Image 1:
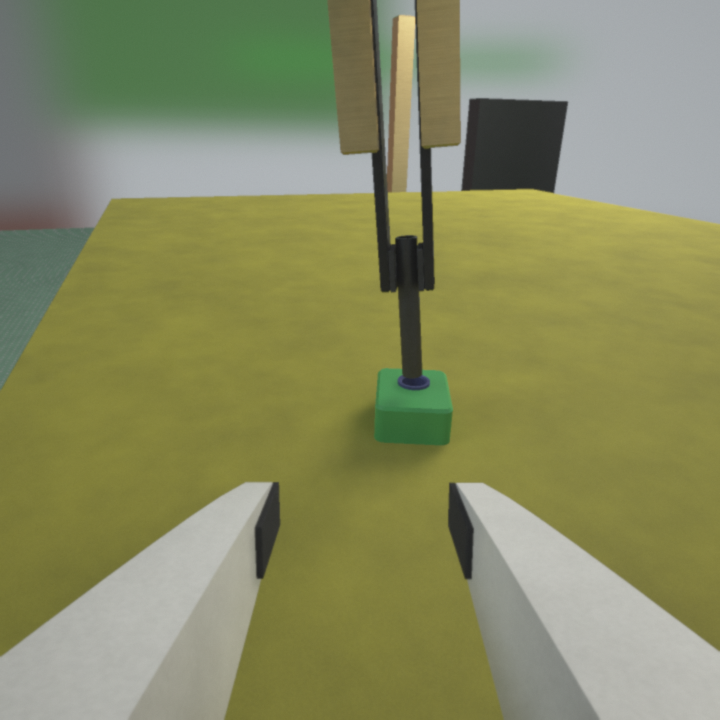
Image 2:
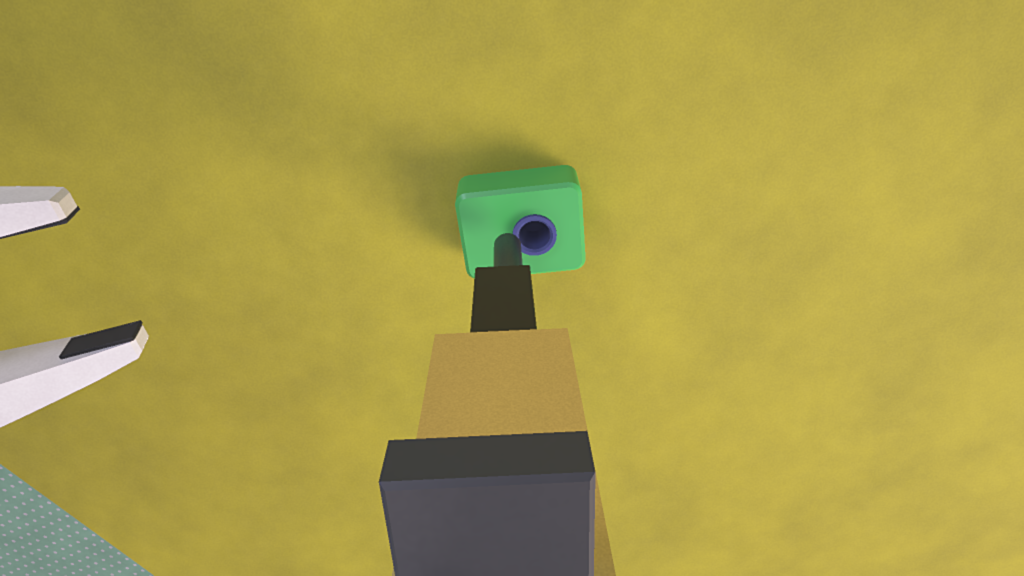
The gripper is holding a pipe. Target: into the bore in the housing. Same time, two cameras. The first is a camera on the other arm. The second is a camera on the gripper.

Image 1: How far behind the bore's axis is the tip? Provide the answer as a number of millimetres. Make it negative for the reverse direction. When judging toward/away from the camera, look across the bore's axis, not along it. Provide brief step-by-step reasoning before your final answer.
Image 1: tip at [412, 374], bore at [413, 380]
Image 2: tip at [507, 245], bore at [534, 236]
Let g be the gap along the axis, d the offset away from image 1's camera, and s the offset to the right in image 1
s ≈ -0.8 mm
In image 1 it looks 2.7 mm out along the axis: 0.9 g + 0.43 d = 2.7
In image 2 it looks -9.6 mm across the axis (right is positive): 1.0 d - 0.04 s = -9.6
Solving: g = 7.6 mm, d = -9.6 mm
Answer: -9.6
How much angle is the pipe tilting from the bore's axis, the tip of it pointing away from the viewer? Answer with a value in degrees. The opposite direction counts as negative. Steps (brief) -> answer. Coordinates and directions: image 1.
Tip at [412, 374]
50 mm back along its center line: [407, 267]
If it were straight, that would be at [419, 267]
The difference has a component of 0.4 px away from the viewer
At about 0.56 px/mm, that's 0.4 / 0.56 = 0.7 mm
Its back end leans asin(0.7 / 50) = 1° that way, so its tip points toward the viewer
Answer: -1
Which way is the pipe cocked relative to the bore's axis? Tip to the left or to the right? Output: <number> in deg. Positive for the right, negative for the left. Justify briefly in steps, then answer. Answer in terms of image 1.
Tip at [412, 374]
50 mm back along its center line: [407, 267]
If it were straight, that would be at [419, 267]
The difference has a component of 11.6 px to the left
At about 2.35 px/mm, that's 11.6 / 2.35 = 4.9 mm
Its back end leans asin(4.9 / 50) = 6° that way, so its tip points to the right
Answer: 6
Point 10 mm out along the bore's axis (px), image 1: [415, 361]
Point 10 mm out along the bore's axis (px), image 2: [535, 249]
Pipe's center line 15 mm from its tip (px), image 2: [508, 263]
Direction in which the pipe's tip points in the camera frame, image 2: [-0.02, -0.44, 0.90]
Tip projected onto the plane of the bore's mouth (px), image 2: [507, 235]
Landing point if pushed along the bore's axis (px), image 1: [411, 389]
